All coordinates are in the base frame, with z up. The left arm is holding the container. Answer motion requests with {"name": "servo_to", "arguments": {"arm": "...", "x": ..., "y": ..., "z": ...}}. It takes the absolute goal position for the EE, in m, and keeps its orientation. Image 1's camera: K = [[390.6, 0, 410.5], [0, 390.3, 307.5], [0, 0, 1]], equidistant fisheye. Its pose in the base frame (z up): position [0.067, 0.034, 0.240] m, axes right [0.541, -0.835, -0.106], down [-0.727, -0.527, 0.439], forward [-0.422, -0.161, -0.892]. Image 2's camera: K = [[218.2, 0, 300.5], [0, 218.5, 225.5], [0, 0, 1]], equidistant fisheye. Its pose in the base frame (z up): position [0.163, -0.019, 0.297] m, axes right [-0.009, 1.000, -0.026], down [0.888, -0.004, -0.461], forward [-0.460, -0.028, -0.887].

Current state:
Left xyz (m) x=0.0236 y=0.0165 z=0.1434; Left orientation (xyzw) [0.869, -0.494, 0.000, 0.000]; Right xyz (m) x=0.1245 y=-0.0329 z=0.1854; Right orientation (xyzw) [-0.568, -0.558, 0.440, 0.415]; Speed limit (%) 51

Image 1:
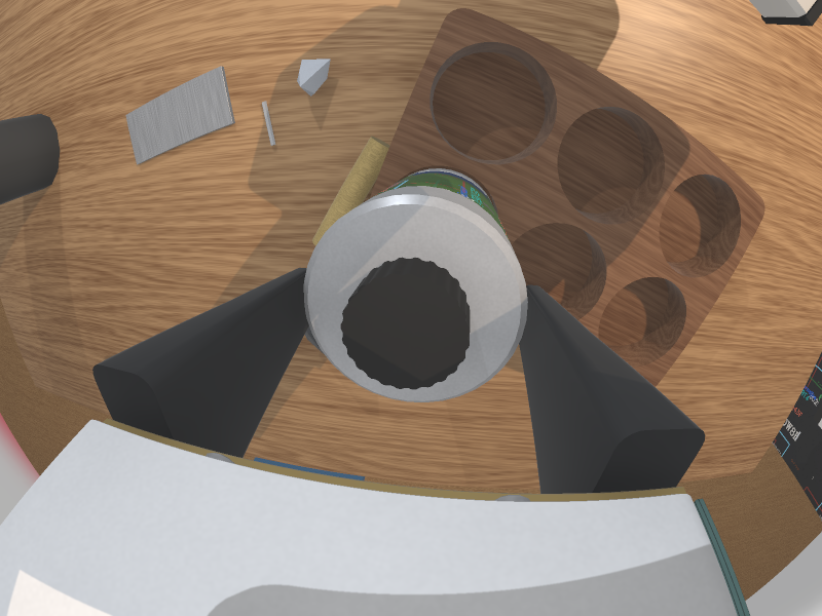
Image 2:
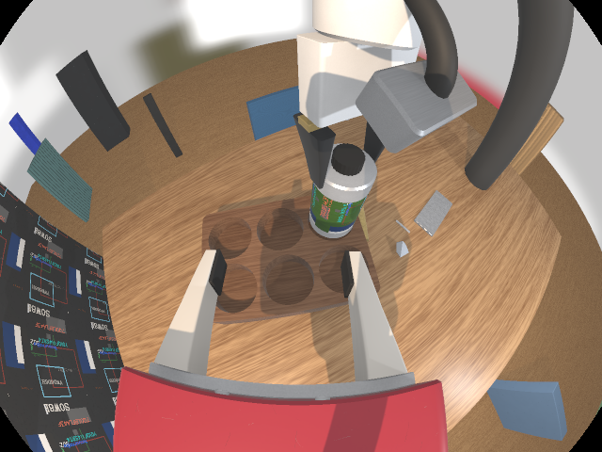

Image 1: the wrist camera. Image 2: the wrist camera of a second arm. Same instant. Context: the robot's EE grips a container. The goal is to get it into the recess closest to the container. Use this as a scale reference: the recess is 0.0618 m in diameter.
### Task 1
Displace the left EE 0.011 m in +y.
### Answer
{"name": "servo_to", "arguments": {"arm": "left", "x": 0.0236, "y": 0.0275, "z": 0.1434}}
